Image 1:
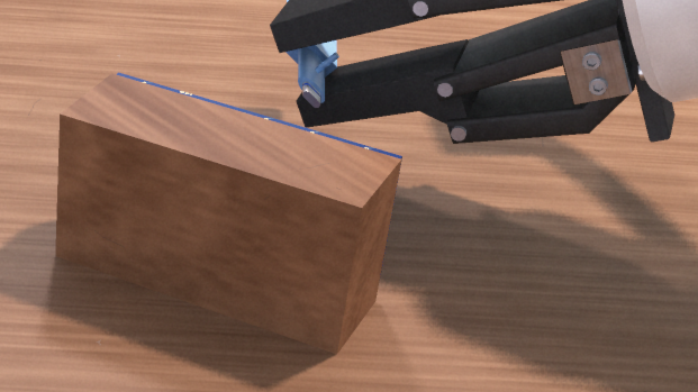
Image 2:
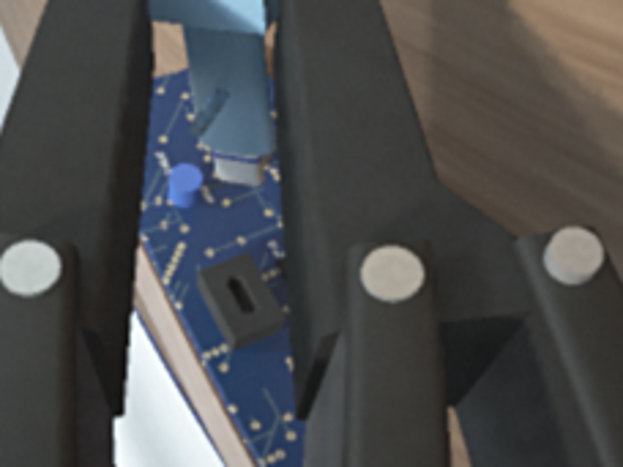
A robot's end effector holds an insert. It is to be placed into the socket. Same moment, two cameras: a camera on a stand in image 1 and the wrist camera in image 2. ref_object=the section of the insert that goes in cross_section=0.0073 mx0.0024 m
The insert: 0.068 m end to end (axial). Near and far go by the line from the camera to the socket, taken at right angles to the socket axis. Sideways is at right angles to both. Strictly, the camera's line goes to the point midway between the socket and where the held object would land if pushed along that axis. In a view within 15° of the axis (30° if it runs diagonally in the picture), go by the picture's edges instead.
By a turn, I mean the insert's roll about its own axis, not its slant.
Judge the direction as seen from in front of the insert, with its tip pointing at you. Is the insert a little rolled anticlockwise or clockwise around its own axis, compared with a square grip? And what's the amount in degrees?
23° anticlockwise
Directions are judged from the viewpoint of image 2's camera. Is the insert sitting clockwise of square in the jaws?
Yes
